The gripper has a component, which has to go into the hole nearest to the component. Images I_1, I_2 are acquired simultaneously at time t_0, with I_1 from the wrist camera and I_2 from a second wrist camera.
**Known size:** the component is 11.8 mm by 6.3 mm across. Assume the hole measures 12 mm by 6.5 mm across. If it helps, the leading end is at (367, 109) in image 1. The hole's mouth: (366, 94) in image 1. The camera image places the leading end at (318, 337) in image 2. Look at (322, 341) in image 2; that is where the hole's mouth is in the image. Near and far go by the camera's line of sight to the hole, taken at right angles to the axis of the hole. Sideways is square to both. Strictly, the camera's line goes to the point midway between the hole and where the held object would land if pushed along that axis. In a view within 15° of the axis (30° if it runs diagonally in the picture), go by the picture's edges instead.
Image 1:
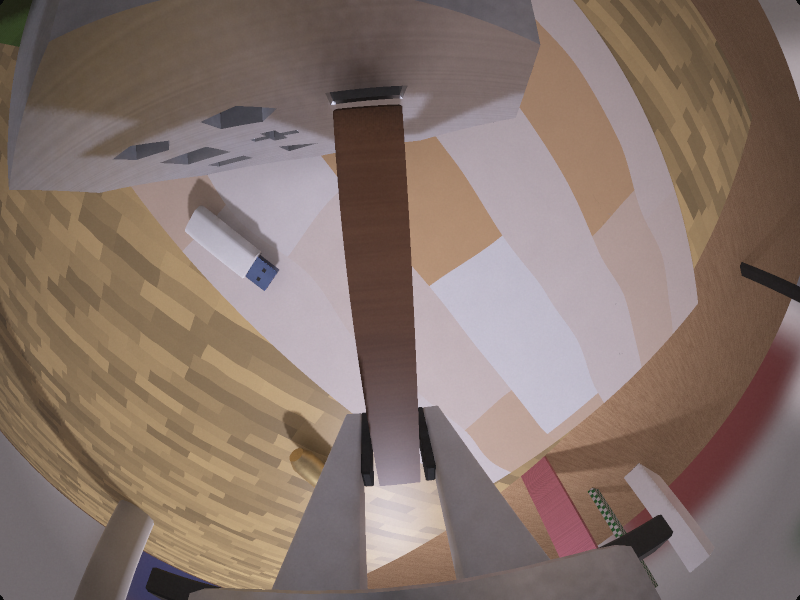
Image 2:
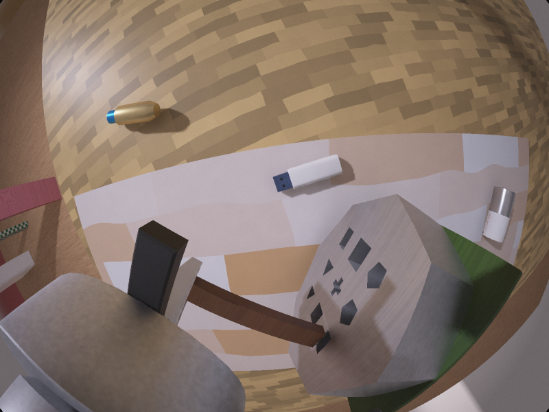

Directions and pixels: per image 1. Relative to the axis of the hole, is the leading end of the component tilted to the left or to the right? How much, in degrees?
right, 1°

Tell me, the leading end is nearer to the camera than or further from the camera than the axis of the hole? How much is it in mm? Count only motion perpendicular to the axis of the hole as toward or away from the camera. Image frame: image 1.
further, 3.1 mm

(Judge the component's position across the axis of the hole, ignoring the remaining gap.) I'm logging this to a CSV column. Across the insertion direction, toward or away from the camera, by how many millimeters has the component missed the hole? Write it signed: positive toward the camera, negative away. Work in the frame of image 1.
-3.1
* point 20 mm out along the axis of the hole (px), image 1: (376, 206)
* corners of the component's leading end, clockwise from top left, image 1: (335, 108), (399, 104), (396, 111), (338, 115)
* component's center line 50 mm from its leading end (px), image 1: (387, 359)
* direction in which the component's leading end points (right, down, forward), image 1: [-0.06, -0.93, -0.36]
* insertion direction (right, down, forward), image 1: [-0.08, -0.93, -0.36]
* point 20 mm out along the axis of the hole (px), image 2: (289, 333)
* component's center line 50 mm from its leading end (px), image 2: (229, 306)
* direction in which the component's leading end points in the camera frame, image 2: [0.89, 0.44, 0.10]
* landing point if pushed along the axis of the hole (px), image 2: (321, 337)
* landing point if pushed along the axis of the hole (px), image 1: (366, 99)

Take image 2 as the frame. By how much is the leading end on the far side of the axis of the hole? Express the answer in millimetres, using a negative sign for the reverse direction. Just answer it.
2.2

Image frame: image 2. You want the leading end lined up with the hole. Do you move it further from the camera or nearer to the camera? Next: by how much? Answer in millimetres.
nearer, 2.2 mm
